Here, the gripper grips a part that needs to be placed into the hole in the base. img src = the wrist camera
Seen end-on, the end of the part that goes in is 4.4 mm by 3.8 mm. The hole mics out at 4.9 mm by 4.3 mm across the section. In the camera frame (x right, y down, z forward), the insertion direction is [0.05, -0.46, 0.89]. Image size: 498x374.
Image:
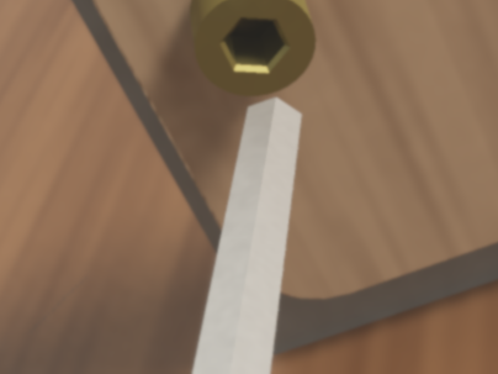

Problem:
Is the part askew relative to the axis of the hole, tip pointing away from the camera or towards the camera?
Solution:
away

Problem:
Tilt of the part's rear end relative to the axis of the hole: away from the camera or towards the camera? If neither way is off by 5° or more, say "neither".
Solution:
towards

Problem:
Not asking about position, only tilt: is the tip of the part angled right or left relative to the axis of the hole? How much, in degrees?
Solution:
right, 11°

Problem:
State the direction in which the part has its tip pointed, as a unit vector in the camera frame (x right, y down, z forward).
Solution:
[0.25, -0.40, 0.88]

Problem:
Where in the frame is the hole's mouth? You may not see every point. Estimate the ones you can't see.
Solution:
(255, 45)

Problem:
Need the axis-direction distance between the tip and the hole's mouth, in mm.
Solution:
11 mm

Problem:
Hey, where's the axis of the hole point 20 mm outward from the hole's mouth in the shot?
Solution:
(289, 196)

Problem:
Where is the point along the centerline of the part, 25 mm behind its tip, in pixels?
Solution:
(235, 351)

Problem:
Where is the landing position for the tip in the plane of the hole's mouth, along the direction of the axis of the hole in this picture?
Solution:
(256, 45)

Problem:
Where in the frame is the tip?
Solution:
(273, 121)
